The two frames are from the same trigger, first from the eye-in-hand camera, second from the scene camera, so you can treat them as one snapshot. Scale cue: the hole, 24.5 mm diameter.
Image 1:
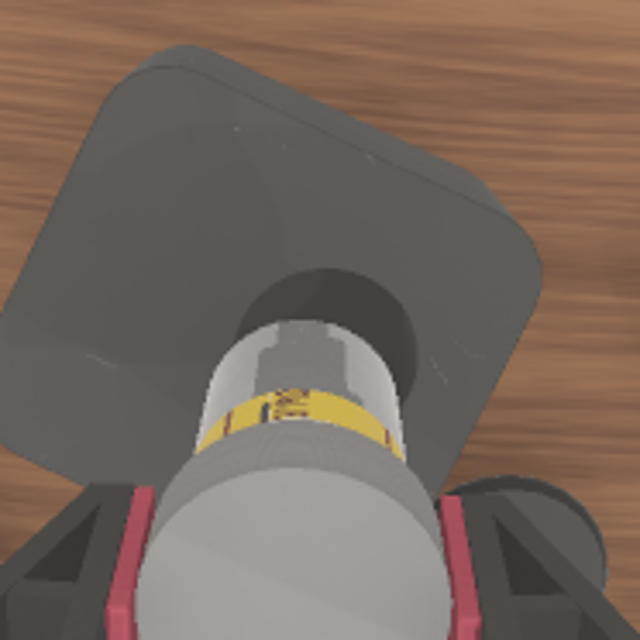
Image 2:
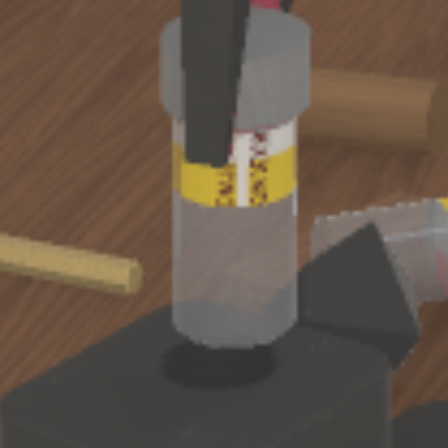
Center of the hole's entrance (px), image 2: [219, 361]
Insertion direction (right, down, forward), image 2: [-0.01, 0.98, 0.22]
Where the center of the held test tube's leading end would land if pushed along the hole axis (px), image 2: [235, 370]
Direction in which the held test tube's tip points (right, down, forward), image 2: [-0.04, 0.97, 0.25]
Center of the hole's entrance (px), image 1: [325, 357]
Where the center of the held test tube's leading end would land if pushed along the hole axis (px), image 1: [301, 386]
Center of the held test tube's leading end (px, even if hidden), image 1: [302, 407]
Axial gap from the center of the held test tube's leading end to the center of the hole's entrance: 10.4 mm
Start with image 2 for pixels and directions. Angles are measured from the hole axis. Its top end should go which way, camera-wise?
Away from the camera.
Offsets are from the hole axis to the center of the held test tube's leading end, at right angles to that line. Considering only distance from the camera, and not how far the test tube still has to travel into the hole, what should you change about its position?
Move it farther from the camera
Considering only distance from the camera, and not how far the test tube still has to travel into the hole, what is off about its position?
It is too close to the camera
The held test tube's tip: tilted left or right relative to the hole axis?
Left
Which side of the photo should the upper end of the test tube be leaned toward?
The left.
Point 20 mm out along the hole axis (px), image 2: [217, 270]
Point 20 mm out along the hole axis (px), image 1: [330, 397]
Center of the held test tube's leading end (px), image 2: [234, 322]
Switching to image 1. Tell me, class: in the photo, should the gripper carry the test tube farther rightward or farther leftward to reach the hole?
It should carry it farther rightward.
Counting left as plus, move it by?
-3.2 mm
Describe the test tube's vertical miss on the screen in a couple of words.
Too far down
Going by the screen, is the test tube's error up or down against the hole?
The error is down on the screen.
